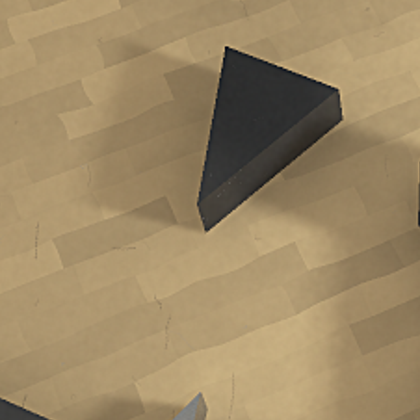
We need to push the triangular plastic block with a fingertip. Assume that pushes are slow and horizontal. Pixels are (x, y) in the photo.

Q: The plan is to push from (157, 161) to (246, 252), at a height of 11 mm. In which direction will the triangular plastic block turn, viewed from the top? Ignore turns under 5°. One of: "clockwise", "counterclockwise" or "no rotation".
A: counterclockwise
